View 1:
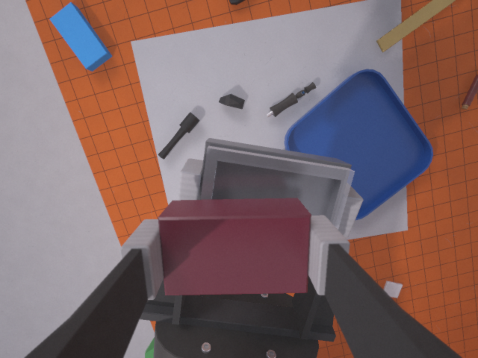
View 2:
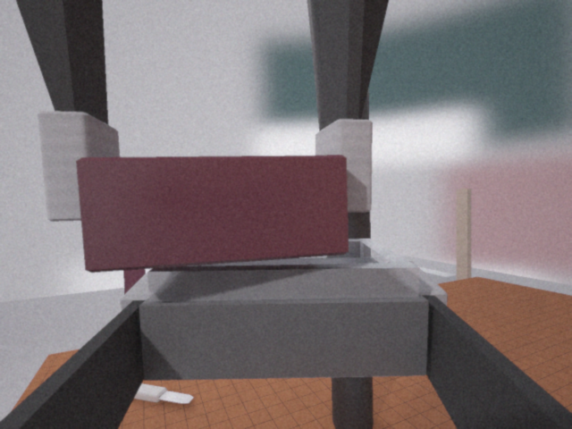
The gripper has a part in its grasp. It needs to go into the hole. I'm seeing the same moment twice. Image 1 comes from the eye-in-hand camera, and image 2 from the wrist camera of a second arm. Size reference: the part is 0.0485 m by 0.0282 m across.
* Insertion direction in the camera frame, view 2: [0.01, 0.99, 0.10]
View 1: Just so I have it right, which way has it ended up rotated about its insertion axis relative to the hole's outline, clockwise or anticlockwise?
Anticlockwise
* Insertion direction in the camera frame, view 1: [-0.02, -0.26, 0.97]
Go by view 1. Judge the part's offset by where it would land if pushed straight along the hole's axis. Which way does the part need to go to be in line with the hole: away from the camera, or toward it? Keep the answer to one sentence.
It needs to go toward the camera.
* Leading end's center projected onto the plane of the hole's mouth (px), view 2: (227, 263)
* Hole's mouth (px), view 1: (272, 205)
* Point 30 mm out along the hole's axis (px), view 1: (288, 240)
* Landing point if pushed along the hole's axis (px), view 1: (235, 229)
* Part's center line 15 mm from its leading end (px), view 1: (235, 250)
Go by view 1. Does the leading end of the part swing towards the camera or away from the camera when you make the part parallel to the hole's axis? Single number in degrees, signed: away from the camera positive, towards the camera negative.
-2
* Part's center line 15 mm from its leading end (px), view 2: (223, 187)
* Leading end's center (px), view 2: (227, 251)
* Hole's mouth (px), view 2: (283, 251)
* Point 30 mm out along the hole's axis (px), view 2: (281, 140)
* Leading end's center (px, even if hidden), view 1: (235, 232)
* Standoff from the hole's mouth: 3 mm
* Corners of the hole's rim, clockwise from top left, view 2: (174, 266), (206, 243), (360, 241), (392, 262)
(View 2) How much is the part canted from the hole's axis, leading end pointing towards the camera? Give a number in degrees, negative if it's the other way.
+2
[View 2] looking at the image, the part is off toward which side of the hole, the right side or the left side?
the left side
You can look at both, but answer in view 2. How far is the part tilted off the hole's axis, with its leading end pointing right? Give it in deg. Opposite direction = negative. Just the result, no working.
+1
